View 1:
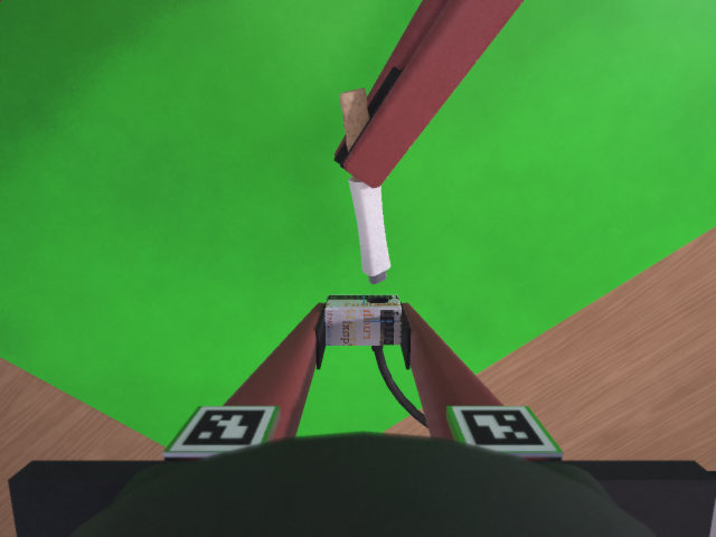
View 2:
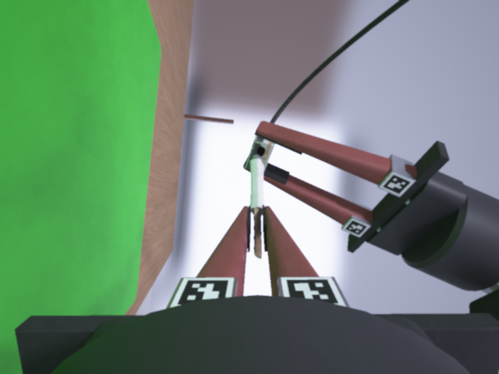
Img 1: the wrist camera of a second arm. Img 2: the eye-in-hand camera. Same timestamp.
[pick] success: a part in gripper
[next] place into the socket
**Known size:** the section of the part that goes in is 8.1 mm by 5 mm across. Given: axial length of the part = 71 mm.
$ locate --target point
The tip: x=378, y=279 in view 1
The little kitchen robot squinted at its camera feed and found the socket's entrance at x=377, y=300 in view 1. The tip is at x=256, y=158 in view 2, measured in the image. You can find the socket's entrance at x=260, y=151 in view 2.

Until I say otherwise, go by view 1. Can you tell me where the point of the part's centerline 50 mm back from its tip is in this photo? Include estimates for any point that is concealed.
x=361, y=156

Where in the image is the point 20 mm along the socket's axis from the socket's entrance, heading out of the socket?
x=378, y=252

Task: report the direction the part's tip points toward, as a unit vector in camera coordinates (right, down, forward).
[0.13, 0.86, 0.50]

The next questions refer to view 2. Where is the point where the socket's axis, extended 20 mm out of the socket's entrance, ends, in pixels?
x=255, y=169

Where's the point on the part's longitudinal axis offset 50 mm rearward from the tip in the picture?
x=257, y=222

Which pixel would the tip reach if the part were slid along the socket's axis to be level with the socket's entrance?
x=259, y=150

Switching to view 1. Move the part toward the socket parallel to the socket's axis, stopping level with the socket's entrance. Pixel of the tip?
x=377, y=299

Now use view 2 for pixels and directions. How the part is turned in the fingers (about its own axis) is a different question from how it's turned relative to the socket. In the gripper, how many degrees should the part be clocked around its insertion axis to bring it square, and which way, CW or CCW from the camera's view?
21° CW

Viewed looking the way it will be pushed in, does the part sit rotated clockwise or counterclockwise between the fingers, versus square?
counterclockwise

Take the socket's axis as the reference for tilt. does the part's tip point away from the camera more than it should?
no

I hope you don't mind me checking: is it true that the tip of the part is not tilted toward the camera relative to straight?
No

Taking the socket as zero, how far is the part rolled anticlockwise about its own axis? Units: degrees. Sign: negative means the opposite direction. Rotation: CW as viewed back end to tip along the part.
36

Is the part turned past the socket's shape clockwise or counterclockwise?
counterclockwise

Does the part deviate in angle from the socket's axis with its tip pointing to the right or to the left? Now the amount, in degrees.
Left, 13 degrees

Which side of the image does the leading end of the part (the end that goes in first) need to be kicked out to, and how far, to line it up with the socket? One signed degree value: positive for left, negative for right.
-13°

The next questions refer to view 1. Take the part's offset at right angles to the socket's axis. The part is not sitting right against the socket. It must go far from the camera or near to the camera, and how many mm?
Near to the camera, by 1 mm.

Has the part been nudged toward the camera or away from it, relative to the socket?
Away from it

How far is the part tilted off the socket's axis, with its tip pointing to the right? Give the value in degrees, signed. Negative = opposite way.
7

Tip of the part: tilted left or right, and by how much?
Right by 7°
